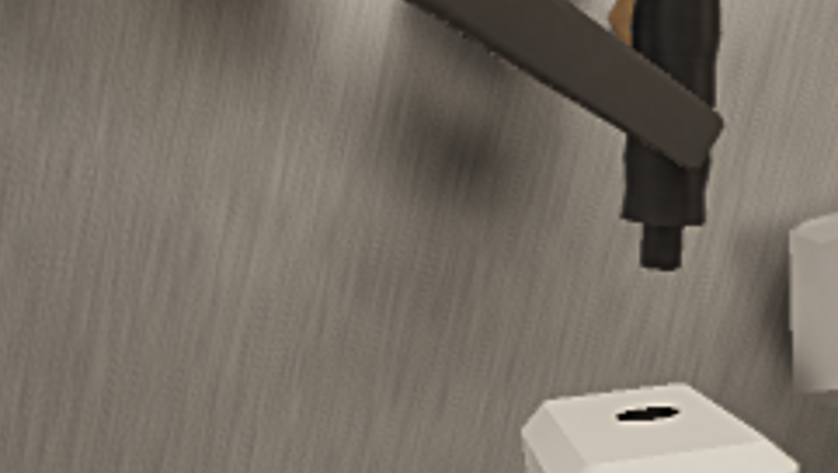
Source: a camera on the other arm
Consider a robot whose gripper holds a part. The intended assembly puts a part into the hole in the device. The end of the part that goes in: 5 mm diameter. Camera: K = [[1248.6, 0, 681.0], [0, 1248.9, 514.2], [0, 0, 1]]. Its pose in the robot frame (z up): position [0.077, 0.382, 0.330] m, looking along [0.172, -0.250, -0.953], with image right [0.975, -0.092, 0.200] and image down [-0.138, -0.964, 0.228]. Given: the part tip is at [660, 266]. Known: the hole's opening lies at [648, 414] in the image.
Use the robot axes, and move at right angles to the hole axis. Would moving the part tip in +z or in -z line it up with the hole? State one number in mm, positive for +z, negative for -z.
+48.2

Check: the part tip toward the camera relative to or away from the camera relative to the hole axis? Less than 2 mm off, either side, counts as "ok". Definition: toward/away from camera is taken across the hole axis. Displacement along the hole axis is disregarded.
away

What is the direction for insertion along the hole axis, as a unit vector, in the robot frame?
[0.00, -1.00, -0.03]

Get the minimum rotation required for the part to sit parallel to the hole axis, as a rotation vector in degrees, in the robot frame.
[-7, 0, 8]

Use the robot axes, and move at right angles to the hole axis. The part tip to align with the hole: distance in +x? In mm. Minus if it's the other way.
-10.9

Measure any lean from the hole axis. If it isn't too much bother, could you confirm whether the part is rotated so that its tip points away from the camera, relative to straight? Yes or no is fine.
Yes

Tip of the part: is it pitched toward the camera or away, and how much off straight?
Away, 6°

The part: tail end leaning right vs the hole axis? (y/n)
yes

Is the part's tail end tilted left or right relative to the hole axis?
right

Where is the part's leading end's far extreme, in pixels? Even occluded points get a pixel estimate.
[660, 262]

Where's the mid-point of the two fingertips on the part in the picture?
[697, 140]

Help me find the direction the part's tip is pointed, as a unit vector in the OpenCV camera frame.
[-0.07, 0.93, 0.37]

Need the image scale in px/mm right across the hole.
12.0

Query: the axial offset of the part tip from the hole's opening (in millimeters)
7.7

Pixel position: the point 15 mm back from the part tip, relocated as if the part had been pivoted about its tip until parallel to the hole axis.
[648, 135]

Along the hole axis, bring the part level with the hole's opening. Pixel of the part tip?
[665, 331]
